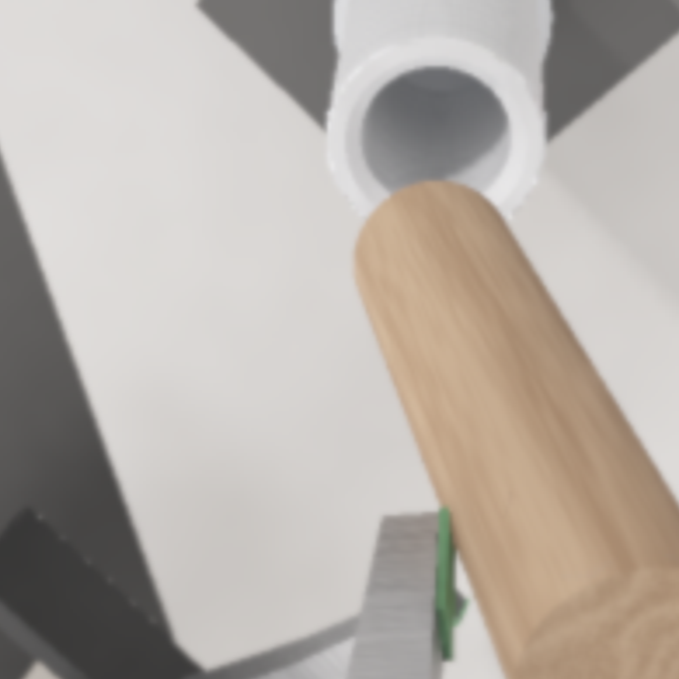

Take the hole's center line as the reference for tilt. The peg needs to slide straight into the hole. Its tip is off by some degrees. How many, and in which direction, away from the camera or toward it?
7 degrees, away from the camera.

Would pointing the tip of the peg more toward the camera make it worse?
No

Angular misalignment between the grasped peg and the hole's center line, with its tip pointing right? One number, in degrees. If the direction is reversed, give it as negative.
-12

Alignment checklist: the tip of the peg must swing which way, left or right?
right

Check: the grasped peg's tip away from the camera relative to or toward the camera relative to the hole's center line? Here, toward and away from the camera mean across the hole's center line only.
Away
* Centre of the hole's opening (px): (435, 146)
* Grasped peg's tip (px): (432, 259)
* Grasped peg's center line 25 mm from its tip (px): (476, 349)
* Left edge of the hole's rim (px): (359, 142)
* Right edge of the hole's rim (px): (511, 150)
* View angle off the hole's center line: 26°
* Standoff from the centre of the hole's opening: 25.6 mm
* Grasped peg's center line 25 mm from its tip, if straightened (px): (426, 374)
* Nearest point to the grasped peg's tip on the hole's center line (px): (430, 242)
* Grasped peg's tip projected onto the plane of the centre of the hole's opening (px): (437, 162)
